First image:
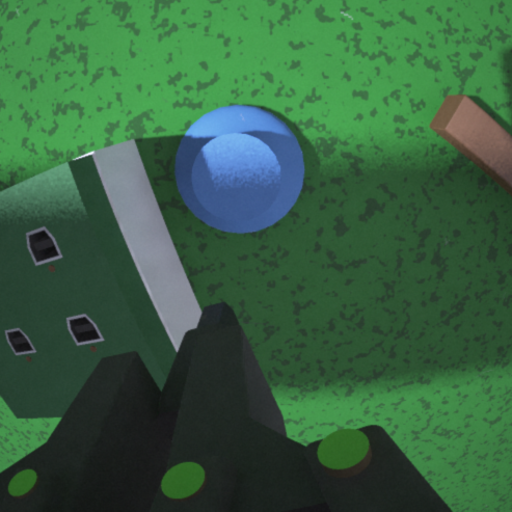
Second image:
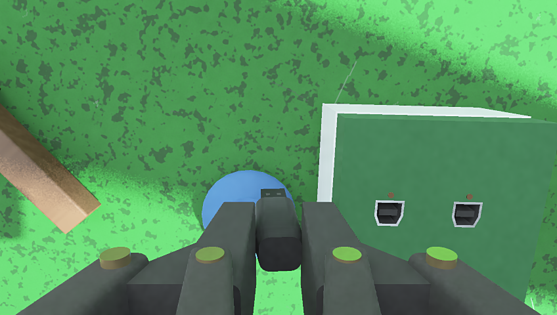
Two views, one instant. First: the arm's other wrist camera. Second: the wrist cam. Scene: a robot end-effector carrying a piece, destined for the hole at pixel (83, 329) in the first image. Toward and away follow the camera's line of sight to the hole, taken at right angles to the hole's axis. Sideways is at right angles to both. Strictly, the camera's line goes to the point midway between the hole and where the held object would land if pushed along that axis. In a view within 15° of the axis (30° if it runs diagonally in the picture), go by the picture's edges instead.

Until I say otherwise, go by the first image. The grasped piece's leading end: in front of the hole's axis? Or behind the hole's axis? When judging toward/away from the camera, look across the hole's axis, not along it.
In front
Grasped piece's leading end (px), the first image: [219, 315]
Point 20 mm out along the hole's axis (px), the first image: [52, 371]
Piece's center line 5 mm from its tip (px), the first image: [216, 326]
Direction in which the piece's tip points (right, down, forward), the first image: [0.06, -0.26, 0.96]
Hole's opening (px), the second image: [388, 213]
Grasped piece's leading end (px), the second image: [272, 198]
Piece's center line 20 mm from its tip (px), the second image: [275, 222]
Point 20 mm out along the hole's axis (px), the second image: [410, 239]
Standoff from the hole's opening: 0 mm
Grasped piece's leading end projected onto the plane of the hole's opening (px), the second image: [272, 198]
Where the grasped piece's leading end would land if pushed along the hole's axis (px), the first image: [219, 314]
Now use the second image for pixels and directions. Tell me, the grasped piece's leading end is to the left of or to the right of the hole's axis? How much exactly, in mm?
34 mm left
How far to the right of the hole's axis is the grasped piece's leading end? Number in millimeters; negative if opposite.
-34
